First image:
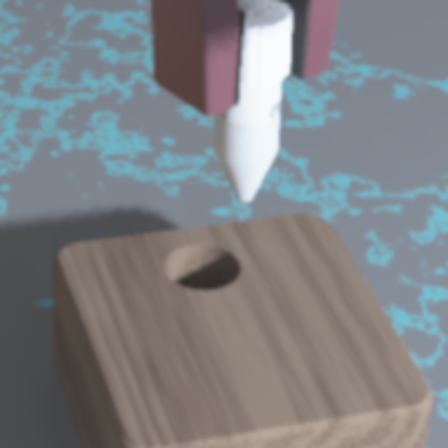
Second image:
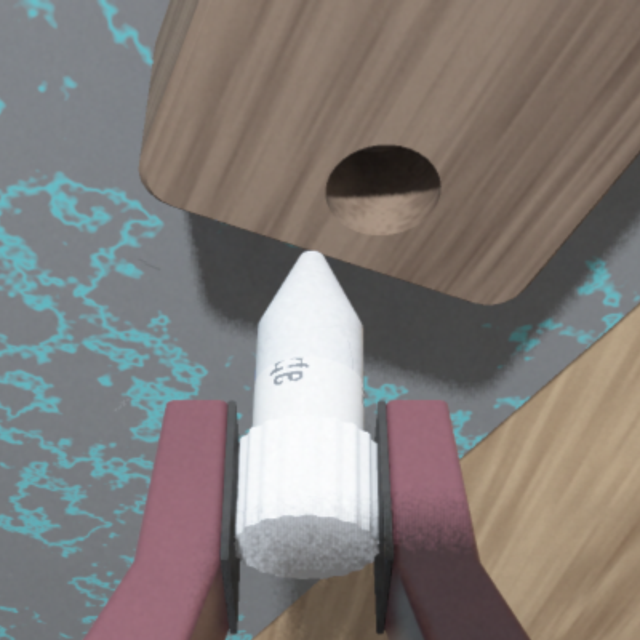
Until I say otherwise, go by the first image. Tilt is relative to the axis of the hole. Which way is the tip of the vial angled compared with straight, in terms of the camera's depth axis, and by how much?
Toward the camera, 4.3°
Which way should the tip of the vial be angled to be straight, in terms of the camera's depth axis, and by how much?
Away from the camera, 4.3°
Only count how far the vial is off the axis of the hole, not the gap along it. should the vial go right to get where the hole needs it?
no
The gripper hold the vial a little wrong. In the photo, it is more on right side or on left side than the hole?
Right side
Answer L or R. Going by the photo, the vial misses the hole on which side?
R
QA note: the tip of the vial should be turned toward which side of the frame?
Left
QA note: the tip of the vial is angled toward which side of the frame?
Right
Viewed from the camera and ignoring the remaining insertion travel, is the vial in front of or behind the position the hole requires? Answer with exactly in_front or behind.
behind
